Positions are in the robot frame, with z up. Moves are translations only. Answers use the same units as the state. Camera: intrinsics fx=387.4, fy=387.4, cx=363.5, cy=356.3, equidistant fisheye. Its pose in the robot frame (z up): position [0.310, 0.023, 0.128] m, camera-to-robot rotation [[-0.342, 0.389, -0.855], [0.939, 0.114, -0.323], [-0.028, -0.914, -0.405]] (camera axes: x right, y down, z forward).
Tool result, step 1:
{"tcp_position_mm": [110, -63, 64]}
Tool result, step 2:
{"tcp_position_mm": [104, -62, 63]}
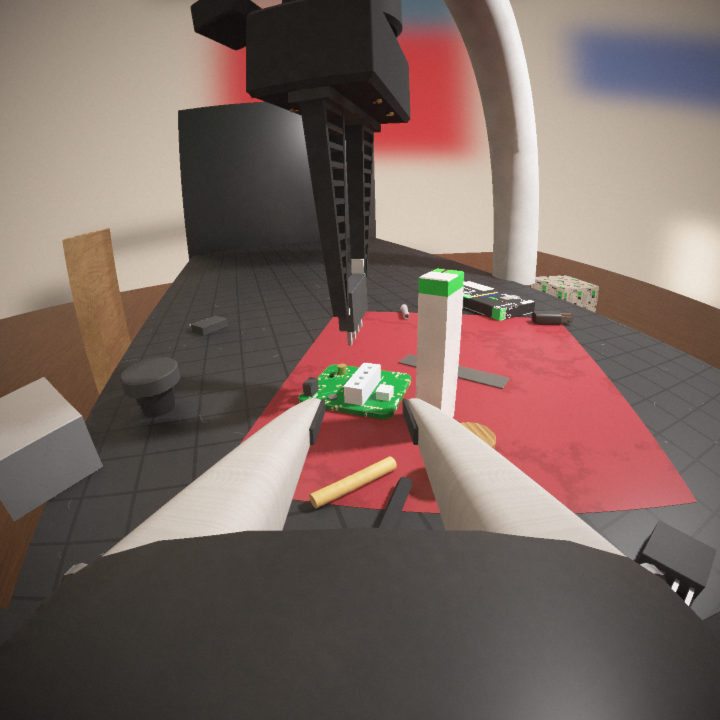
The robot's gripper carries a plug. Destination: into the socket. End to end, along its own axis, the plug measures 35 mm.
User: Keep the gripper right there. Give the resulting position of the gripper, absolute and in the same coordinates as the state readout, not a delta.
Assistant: [104, -62, 63]
